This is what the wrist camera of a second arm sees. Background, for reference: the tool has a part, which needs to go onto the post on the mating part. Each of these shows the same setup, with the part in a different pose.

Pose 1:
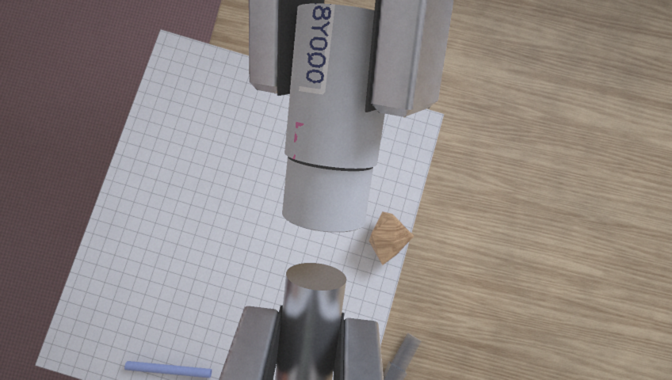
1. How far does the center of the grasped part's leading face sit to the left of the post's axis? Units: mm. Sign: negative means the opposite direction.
0

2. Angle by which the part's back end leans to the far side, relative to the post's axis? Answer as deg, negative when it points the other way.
0

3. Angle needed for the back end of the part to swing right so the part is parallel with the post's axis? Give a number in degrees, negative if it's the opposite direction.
0

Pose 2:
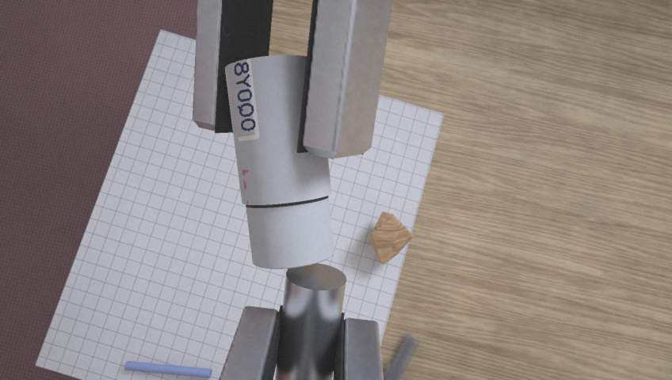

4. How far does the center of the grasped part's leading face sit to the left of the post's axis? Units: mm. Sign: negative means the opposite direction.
6

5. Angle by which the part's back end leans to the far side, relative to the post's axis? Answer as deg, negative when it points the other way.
9

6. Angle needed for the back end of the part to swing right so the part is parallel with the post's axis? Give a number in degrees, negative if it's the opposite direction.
13

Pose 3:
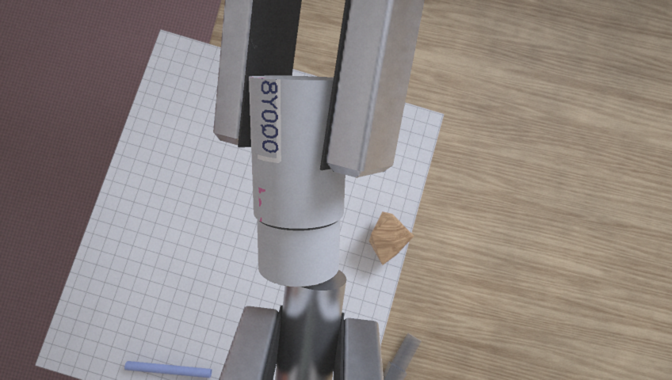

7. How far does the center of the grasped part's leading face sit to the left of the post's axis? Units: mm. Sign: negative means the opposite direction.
5

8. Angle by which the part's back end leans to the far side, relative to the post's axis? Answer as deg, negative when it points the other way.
-3

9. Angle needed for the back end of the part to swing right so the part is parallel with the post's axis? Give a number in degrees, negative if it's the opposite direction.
6

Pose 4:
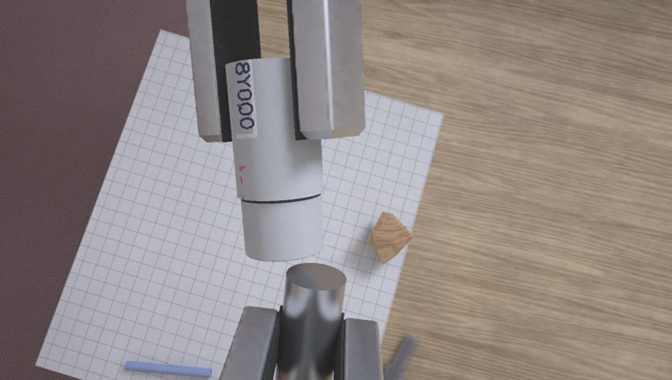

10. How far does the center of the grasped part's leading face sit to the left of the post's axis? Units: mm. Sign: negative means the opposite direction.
9

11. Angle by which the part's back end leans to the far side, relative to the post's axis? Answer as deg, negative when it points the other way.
6

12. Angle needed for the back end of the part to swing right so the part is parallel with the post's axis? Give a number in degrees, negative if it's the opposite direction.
10

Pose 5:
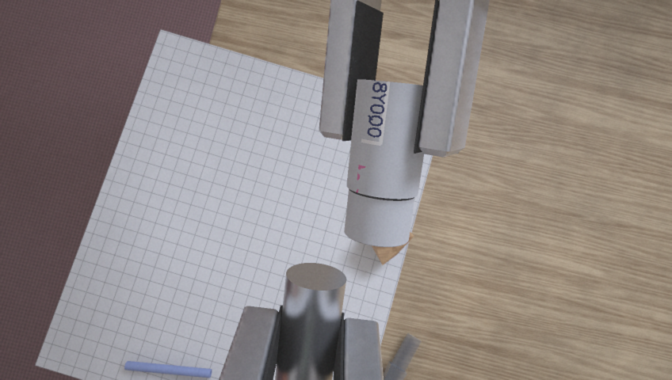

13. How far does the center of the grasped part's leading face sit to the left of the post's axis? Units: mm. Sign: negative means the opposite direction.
-15

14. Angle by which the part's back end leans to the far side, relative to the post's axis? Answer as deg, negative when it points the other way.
1

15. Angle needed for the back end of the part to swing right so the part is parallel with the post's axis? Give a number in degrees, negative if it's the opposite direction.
2
